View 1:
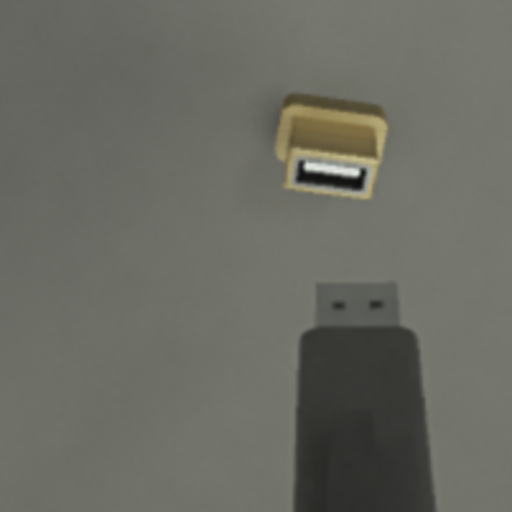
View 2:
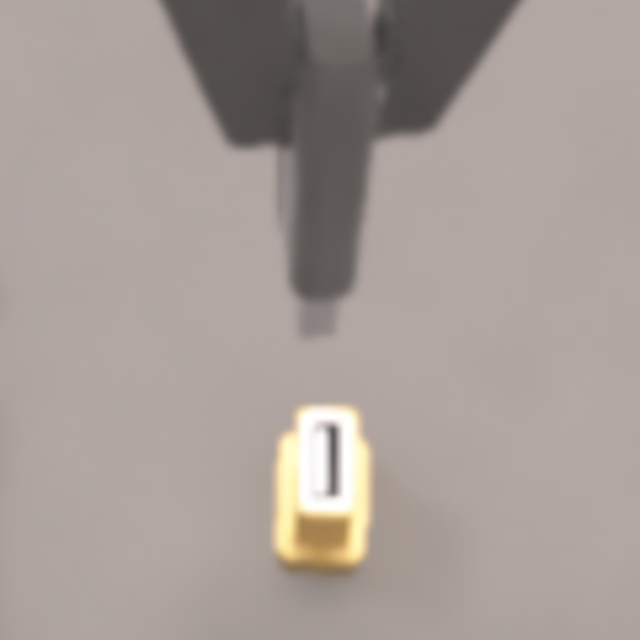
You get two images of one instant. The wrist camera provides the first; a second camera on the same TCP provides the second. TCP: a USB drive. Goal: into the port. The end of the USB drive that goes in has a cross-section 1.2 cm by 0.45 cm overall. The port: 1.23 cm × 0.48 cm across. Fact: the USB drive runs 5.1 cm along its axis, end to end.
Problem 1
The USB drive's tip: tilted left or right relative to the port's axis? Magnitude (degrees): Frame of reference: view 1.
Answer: 0.0°

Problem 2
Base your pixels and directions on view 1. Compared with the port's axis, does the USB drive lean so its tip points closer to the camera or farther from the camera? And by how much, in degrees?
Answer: 0.0°

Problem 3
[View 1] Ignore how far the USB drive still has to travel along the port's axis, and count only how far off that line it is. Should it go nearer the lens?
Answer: No

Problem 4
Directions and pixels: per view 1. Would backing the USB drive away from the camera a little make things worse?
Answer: No

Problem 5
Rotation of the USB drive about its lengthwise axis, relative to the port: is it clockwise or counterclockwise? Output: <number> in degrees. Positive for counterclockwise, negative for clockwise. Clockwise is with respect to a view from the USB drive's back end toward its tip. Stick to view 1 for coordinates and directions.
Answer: 9.5

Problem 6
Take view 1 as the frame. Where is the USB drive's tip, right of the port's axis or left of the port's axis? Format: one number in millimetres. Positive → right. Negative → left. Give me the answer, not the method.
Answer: 3.7

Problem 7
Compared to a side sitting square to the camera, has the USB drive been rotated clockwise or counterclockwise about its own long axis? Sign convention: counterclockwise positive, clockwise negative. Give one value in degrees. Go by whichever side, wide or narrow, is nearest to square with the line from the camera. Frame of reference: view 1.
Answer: -1.9
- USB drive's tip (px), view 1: [356, 294]
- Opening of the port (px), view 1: [331, 175]
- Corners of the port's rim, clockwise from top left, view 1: [298, 159], [367, 168], [363, 191], [294, 182]
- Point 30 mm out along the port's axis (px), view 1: [331, 274]
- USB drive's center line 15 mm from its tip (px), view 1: [358, 360]
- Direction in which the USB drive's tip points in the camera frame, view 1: [-0.01, -0.40, 0.92]
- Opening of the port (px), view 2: [326, 459]
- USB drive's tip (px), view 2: [310, 293]
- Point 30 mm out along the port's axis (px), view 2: [339, 357]
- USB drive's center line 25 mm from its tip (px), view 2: [320, 173]
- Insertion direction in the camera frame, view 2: [0.01, 0.55, 0.84]
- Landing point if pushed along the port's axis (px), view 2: [297, 438]
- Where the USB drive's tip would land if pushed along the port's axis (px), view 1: [351, 157]

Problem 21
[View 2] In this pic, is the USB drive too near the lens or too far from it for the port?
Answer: Too far

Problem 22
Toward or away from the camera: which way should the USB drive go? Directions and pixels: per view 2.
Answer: Toward the camera
